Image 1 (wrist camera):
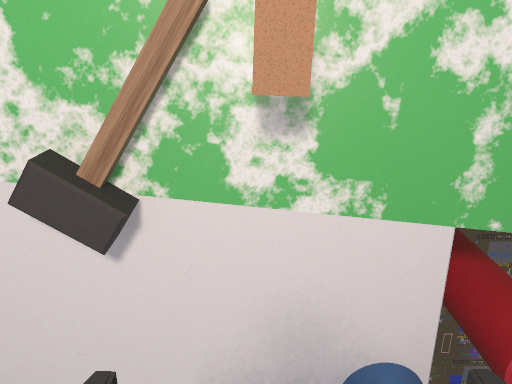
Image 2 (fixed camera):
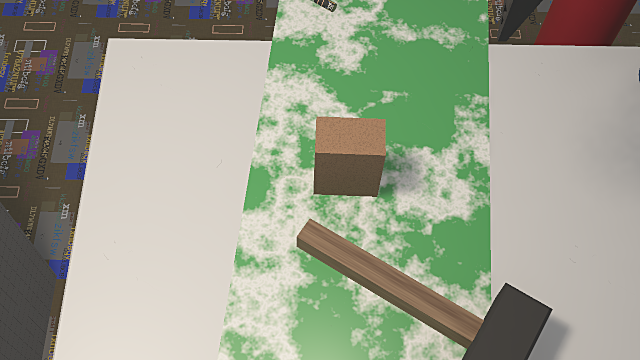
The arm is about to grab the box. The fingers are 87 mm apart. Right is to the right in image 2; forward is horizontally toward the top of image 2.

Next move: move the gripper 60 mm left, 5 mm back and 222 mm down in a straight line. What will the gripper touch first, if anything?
Nothing
